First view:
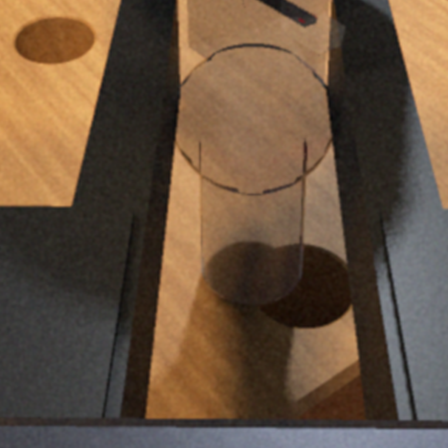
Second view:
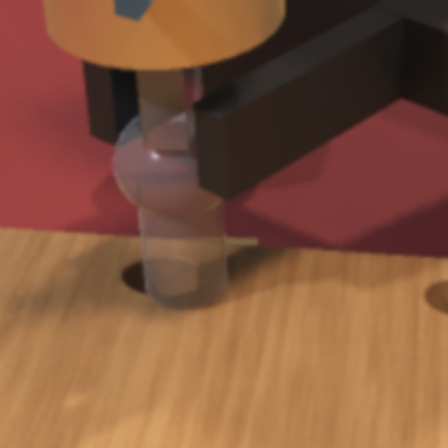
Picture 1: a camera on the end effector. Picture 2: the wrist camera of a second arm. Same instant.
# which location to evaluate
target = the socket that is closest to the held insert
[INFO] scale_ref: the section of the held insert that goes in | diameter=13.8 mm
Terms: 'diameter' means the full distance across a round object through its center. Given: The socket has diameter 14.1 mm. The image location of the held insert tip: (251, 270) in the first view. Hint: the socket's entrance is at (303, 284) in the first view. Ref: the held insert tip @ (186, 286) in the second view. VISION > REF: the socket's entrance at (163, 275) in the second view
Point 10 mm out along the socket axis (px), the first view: (308, 233)
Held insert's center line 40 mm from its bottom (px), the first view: (254, 10)
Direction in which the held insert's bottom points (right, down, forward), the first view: [0.00, 0.87, 0.49]
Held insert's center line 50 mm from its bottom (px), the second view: (166, 20)
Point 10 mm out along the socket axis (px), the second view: (164, 223)
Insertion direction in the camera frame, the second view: [-0.04, 0.90, 0.43]
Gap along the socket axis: 1.0 mm
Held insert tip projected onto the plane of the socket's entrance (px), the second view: (186, 292)
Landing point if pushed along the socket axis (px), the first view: (251, 275)
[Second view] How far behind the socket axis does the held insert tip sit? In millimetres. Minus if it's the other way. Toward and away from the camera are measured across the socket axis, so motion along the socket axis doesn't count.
-6.0
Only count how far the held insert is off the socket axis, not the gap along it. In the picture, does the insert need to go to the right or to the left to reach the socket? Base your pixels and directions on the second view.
It needs to go to the left.
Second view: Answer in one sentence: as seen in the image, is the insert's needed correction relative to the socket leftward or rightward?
Its needed correction is leftward.
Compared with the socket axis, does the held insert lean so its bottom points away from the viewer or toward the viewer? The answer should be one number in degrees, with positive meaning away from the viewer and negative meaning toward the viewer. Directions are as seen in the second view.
6
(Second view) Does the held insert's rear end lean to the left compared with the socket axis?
Yes
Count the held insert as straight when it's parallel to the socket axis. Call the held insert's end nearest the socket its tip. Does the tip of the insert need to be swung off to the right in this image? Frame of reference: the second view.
No.
